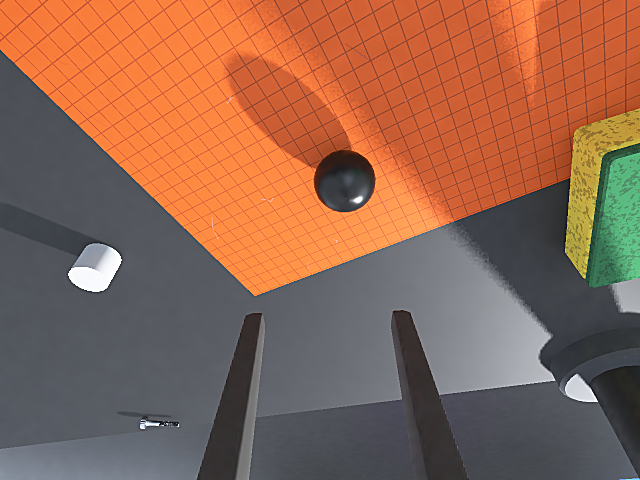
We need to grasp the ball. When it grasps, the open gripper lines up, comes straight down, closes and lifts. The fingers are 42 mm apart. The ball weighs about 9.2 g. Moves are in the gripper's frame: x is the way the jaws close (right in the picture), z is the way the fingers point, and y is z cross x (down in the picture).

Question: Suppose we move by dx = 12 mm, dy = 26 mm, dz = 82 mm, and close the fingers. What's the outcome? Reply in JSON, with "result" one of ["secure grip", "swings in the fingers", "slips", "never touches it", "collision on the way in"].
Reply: {"result": "never touches it"}

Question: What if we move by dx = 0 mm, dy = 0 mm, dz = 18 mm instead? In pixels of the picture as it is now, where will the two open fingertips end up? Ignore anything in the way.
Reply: (269, 278) and (384, 276)
